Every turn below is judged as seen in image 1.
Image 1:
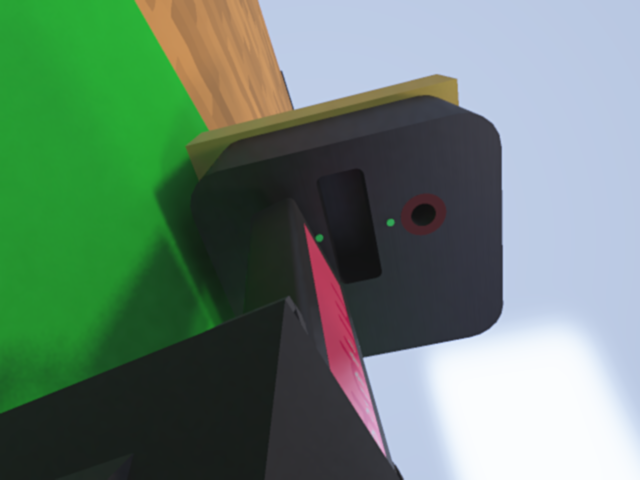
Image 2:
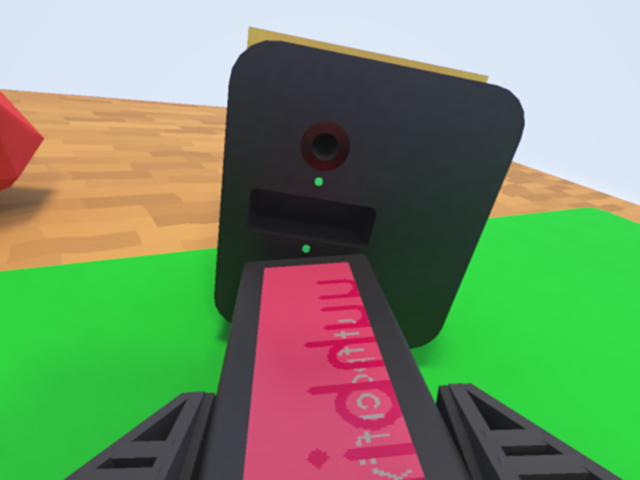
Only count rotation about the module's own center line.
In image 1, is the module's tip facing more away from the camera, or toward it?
away

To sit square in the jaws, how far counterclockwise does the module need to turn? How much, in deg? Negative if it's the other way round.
-0.2
